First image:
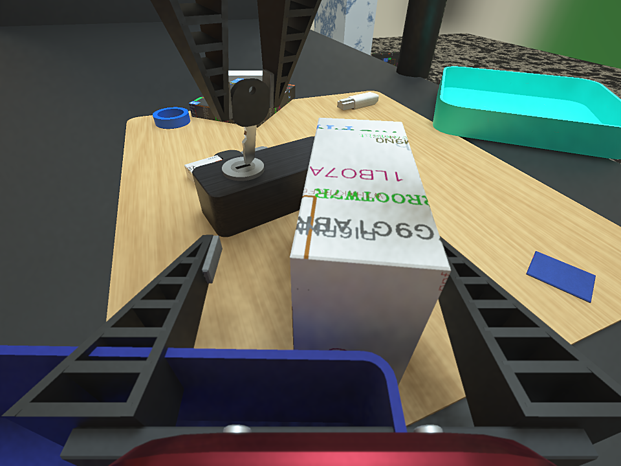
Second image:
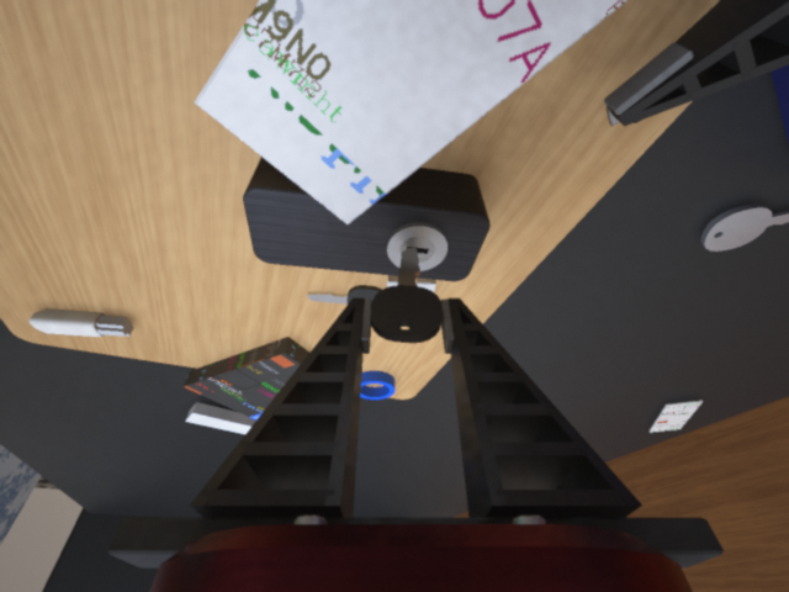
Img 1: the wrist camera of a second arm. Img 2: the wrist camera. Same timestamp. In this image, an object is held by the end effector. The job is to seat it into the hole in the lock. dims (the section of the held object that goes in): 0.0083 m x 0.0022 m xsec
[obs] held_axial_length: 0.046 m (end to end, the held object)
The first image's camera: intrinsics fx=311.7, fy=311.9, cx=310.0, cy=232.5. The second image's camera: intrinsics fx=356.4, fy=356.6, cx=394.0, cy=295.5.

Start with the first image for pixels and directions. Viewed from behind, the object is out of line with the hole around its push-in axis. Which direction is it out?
Counterclockwise
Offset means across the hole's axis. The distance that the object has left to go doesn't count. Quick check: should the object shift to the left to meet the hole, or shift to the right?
It should shift to the left.
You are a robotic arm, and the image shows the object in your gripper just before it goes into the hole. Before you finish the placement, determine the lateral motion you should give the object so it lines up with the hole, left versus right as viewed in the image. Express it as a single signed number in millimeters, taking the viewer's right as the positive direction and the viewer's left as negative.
-2.7 mm
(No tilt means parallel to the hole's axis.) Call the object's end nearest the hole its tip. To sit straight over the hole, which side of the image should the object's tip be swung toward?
Right
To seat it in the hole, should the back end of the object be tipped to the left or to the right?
left
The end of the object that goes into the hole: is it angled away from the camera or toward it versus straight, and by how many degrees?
Away from the camera, 2°
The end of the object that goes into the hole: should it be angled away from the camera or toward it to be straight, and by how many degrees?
Toward the camera, 2°
